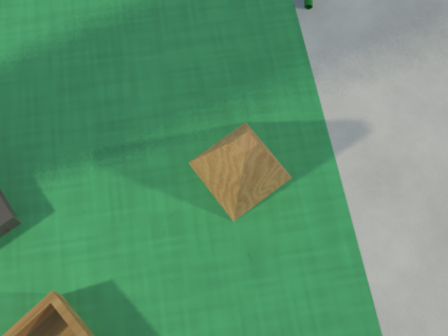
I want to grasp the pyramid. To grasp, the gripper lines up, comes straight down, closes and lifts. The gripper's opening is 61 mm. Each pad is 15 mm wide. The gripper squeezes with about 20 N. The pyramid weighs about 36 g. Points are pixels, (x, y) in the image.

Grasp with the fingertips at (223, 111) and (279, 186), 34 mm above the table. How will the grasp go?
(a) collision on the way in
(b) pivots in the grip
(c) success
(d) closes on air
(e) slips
c
